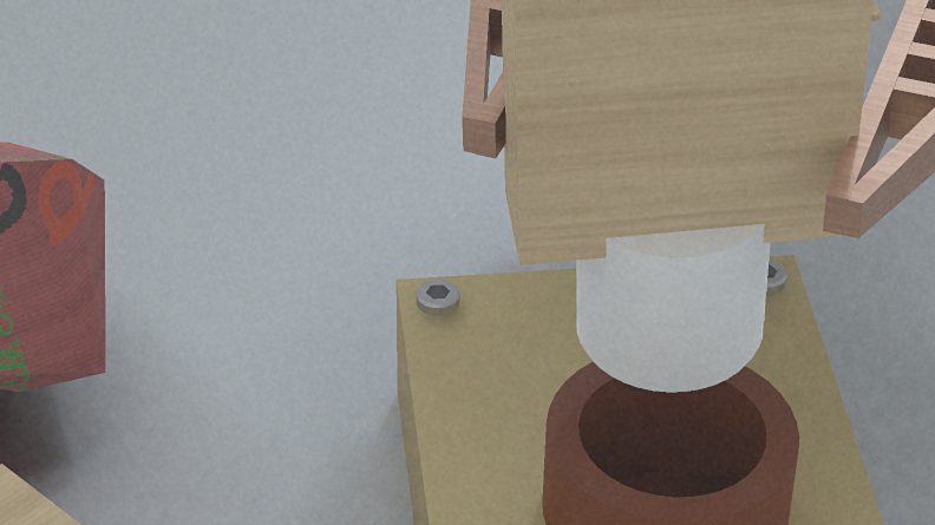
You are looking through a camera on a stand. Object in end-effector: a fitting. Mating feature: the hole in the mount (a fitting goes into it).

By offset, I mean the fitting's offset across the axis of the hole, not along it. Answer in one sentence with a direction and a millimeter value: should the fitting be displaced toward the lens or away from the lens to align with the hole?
It should be displaced 7 mm toward the lens.

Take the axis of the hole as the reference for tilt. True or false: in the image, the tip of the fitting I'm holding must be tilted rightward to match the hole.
False

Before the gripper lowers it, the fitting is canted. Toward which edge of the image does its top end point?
Left

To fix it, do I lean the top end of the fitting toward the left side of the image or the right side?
Right side

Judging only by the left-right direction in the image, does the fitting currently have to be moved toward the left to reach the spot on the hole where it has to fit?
No

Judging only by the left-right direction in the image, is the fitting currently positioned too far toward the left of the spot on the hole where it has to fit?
Yes

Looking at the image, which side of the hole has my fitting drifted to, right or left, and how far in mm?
Left, 2 mm
